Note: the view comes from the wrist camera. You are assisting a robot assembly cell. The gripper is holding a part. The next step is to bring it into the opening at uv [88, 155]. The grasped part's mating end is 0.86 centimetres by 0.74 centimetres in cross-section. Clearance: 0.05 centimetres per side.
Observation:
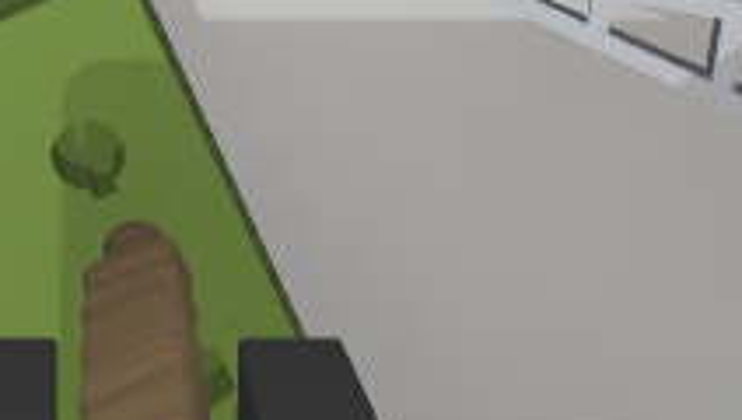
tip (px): (135, 250)
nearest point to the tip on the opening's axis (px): (88, 159)
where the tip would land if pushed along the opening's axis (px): (135, 244)
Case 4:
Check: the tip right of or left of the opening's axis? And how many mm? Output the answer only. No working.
right, 4.9 mm
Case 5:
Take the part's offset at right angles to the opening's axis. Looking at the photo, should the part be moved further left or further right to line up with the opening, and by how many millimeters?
Further left, 4.9 mm
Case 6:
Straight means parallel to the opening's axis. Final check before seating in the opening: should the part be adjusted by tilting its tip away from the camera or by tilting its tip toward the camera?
It should be adjusted by tilting its tip 3° toward the camera.
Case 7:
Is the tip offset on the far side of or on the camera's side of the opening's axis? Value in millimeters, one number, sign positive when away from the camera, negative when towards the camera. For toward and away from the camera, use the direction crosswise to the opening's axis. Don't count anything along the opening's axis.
+11.1
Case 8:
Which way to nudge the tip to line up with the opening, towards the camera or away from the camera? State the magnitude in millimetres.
towards, 11.1 mm
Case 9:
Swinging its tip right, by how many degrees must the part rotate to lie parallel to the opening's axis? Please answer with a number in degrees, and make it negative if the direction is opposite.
-1
